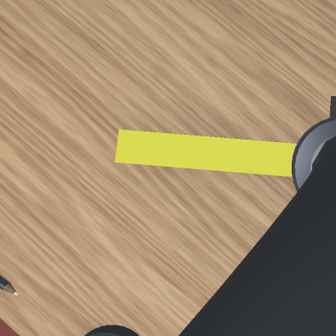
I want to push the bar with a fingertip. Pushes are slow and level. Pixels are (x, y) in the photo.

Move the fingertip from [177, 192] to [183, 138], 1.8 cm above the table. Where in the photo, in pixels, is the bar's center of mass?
[215, 153]

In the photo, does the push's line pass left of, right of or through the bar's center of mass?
Left of it

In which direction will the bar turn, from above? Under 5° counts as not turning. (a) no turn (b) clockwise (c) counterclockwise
b
